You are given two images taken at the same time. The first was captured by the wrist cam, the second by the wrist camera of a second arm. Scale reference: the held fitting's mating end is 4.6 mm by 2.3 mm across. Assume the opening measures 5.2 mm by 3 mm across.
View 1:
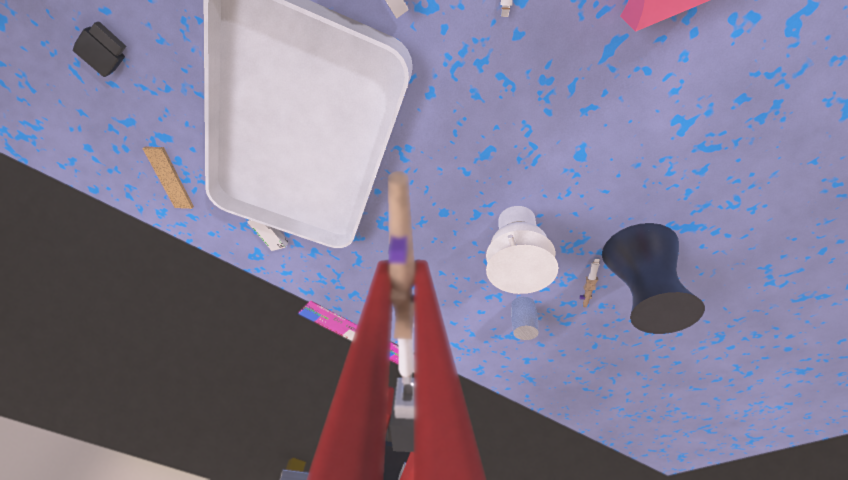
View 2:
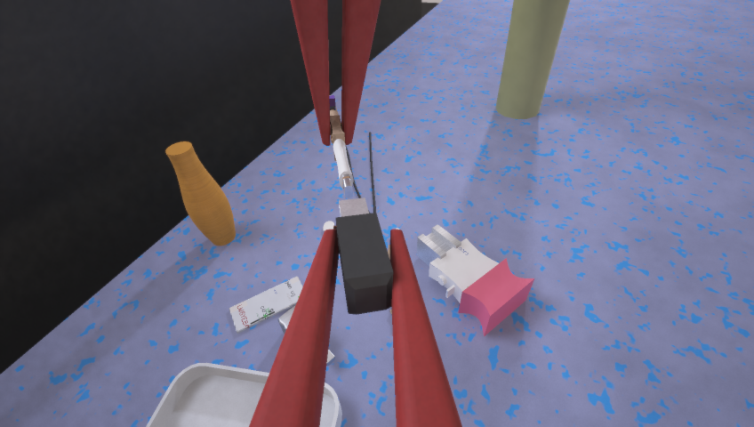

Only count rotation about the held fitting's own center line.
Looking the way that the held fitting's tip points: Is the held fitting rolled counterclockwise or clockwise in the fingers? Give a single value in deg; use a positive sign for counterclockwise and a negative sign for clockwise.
-4
